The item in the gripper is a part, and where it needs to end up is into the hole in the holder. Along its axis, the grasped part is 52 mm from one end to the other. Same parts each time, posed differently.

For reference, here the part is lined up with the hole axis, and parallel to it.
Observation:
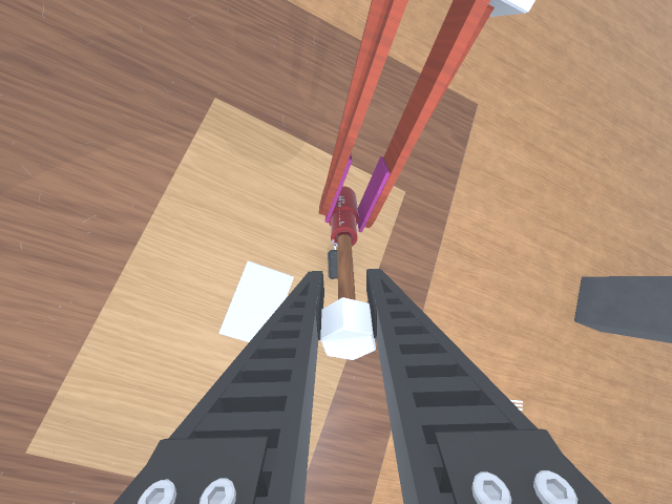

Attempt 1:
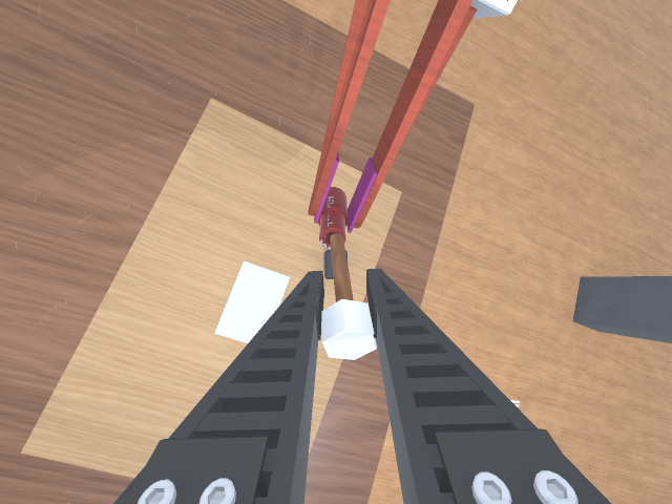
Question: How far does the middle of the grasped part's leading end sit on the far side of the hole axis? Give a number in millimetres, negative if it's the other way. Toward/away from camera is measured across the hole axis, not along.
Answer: -1
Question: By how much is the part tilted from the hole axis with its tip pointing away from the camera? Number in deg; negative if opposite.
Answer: -2
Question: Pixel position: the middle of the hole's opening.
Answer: [332, 239]
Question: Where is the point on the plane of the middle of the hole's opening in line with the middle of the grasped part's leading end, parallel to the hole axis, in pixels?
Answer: [336, 237]
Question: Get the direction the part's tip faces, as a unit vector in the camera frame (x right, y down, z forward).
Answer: [-0.09, -0.65, 0.76]
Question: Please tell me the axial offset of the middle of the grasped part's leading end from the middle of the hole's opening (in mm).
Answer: 0

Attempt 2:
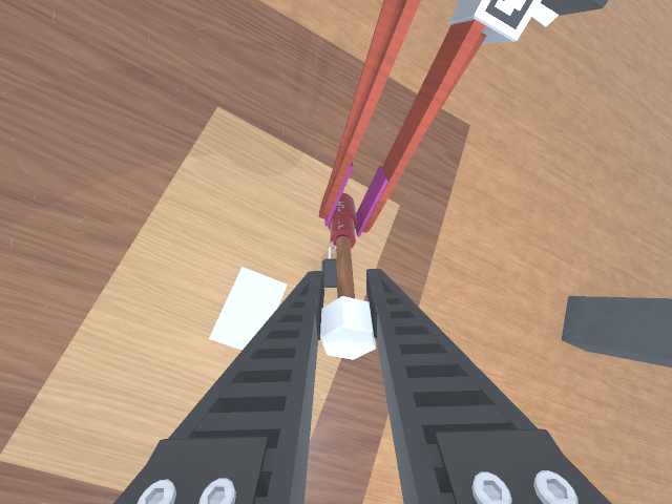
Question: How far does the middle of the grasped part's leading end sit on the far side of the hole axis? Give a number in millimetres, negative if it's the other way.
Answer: -3
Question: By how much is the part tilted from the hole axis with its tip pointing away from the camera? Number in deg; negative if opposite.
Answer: -1
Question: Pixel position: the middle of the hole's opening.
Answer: [342, 241]
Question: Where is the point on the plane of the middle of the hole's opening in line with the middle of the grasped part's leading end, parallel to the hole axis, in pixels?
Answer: [342, 236]
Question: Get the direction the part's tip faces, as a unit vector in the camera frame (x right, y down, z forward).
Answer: [-0.02, -0.61, 0.80]
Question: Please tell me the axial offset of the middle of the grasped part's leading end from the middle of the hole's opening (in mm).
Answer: 4

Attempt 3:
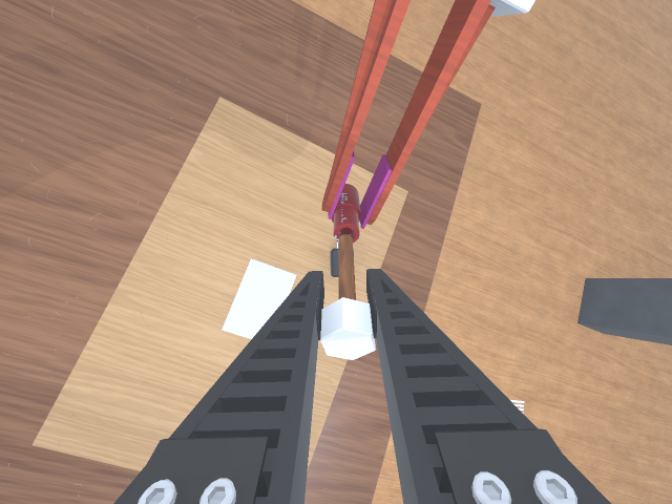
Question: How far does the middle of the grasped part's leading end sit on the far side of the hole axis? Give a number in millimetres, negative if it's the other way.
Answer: 0
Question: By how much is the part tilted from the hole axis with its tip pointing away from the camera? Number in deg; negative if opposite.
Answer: 0
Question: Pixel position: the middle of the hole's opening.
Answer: [346, 234]
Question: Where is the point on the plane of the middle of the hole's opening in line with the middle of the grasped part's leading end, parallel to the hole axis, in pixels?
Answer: [345, 234]
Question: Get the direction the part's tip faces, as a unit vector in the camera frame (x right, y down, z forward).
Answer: [0.00, -0.63, 0.78]
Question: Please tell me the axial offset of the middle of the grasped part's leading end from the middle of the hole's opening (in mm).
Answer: 3

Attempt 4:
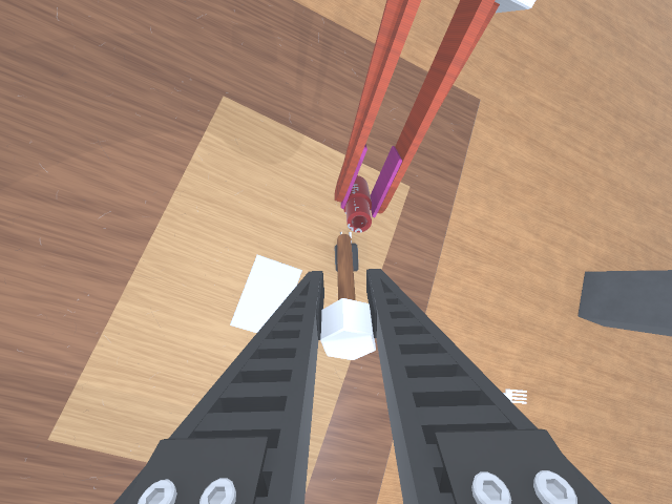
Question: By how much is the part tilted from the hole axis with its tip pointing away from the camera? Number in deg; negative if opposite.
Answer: -1
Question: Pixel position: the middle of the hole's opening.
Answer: [359, 222]
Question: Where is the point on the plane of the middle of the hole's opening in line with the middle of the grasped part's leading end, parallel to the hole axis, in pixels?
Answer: [343, 223]
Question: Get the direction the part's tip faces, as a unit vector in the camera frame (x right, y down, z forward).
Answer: [-0.01, -0.64, 0.77]
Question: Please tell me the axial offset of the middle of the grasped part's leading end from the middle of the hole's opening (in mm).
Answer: 12

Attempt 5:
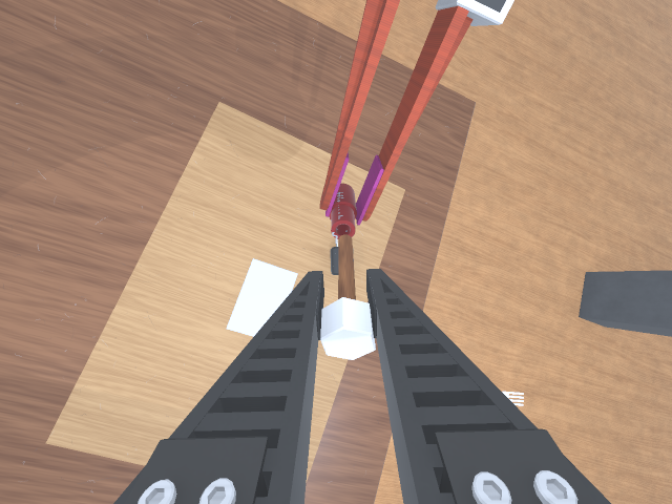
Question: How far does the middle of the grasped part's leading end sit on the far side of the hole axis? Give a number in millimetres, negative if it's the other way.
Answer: -3
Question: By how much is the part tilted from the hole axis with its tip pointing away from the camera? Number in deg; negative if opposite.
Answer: 0
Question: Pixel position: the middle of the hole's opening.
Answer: [343, 231]
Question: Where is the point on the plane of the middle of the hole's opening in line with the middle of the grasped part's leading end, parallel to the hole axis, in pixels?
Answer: [344, 224]
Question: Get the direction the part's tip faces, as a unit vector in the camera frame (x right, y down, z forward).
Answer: [0.00, -0.63, 0.78]
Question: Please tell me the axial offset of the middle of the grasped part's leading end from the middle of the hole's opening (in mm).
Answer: 11

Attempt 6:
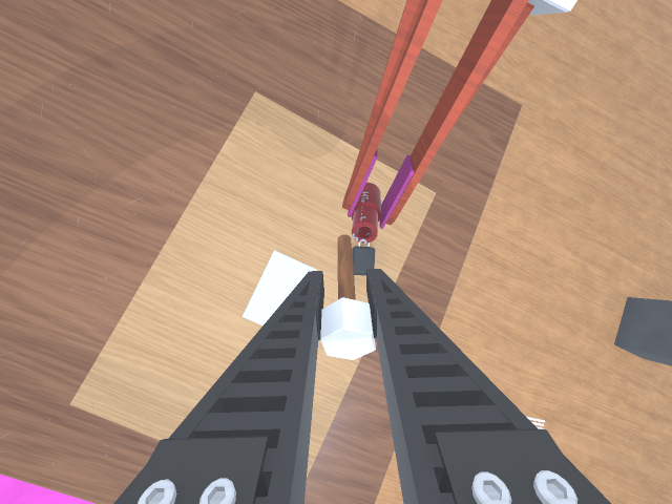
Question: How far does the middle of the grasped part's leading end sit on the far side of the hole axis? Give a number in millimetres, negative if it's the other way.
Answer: +1
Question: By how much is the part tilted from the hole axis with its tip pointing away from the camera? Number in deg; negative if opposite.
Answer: +1
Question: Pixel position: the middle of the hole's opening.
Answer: [364, 233]
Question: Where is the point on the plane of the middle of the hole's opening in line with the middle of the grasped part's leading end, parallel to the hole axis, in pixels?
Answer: [345, 232]
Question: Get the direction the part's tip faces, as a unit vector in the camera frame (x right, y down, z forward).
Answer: [-0.01, -0.63, 0.78]
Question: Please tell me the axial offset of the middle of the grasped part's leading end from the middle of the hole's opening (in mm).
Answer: 5
